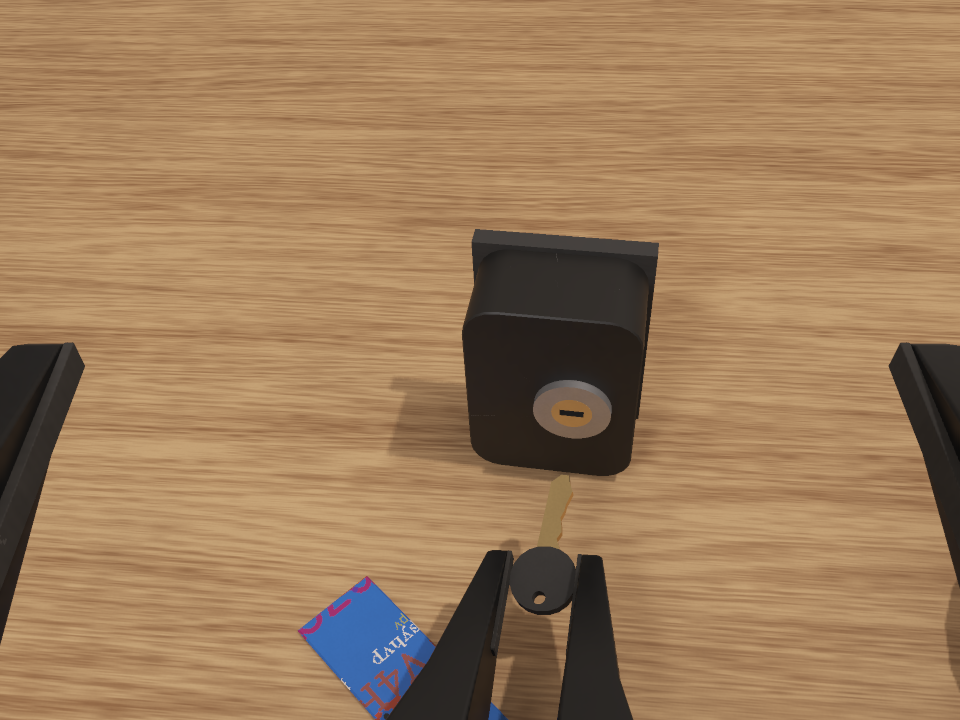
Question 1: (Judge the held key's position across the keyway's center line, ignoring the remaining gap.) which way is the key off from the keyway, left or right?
right

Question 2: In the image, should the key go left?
Yes

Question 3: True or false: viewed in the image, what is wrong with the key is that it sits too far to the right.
True

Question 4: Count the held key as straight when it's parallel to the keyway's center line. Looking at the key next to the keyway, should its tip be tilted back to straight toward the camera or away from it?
Its tip should be tilted back away from the camera.

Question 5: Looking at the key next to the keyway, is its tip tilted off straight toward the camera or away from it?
Its tip is tilted off toward the camera.

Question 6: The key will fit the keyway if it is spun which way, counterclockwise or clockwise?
clockwise

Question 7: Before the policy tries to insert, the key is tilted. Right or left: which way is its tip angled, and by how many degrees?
Right, 4 degrees

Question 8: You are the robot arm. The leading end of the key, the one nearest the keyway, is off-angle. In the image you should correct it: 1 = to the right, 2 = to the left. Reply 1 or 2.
2
